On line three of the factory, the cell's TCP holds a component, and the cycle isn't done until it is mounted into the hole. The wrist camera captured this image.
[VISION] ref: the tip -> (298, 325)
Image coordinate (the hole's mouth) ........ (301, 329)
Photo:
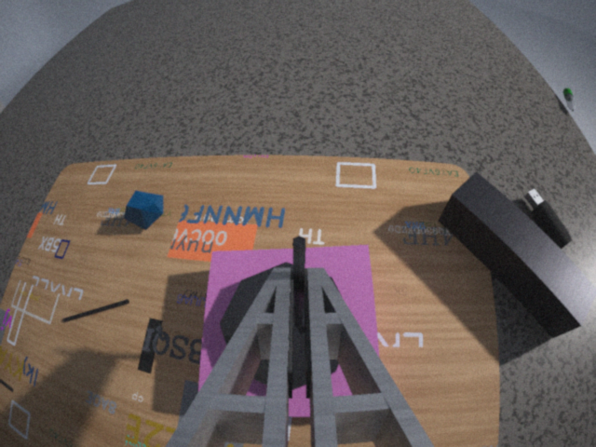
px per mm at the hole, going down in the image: 2.3
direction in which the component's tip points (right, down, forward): [0.00, 0.61, 0.79]

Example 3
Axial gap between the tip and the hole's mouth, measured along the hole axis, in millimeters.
Unclear when looking along the axis: probably 0 to 15 mm. A look from the side would settle it.
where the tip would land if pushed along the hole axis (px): (300, 330)

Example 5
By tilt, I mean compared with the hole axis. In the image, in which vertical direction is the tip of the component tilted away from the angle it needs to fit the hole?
Down

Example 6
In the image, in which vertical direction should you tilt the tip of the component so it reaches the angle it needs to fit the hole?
Up

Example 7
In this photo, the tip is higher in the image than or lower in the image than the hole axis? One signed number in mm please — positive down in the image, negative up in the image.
0.4

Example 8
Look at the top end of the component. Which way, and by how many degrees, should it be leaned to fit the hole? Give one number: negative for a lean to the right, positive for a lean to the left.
+5.2°

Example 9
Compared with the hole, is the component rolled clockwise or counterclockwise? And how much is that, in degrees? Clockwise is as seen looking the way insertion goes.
Can't tell exactly from this view: somewhere between 4.0 deg clockwise and 27.0 deg counterclockwise. A closer look or another angle would help.
